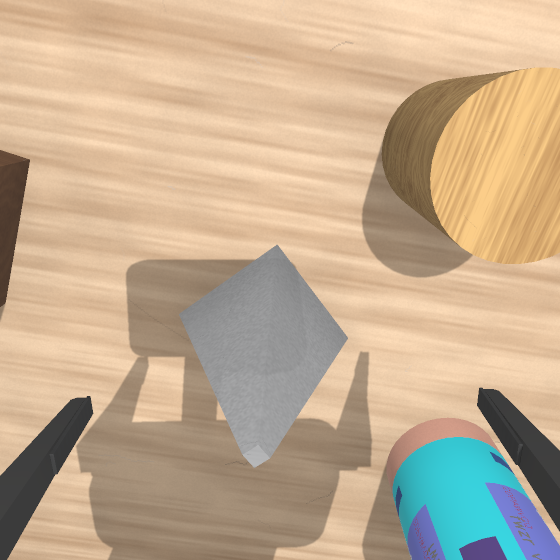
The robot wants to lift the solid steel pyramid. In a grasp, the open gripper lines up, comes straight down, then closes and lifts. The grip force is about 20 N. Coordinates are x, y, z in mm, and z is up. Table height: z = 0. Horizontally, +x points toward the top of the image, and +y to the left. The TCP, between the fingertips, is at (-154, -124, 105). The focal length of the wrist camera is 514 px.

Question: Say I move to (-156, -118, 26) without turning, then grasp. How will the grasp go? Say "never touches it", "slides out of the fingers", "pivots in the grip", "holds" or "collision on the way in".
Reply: slides out of the fingers
